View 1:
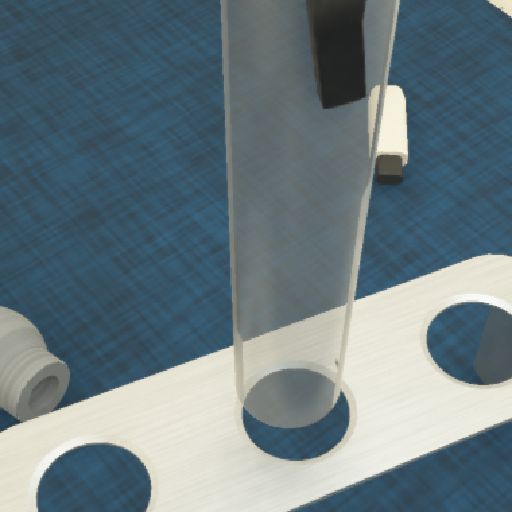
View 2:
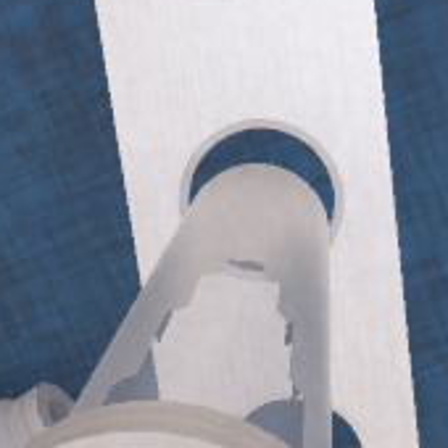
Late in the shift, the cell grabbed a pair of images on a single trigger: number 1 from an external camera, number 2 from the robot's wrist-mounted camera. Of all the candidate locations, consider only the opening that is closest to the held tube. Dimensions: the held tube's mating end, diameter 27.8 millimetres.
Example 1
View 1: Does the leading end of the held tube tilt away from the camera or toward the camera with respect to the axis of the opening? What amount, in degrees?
away, 2°

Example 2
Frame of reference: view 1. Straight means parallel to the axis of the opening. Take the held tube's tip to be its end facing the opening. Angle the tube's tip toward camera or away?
toward

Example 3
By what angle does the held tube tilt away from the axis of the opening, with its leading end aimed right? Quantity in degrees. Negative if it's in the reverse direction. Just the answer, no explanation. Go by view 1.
-1

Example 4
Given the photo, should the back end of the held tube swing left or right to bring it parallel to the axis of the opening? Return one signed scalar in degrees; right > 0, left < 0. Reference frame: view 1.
-1

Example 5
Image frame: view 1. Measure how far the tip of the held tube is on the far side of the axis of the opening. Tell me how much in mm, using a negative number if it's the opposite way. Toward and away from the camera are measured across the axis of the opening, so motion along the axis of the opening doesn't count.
-1.9
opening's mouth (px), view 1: x=295, y=411
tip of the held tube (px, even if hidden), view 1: x=288, y=383
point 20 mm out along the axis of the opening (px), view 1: x=297, y=371
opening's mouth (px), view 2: x=260, y=202
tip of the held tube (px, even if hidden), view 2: x=256, y=233
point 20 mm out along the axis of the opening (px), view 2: x=249, y=223
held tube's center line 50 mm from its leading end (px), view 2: x=237, y=306
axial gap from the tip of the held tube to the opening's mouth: 16.9 mm
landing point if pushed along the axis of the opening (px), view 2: x=265, y=215
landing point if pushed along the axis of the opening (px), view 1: x=287, y=416
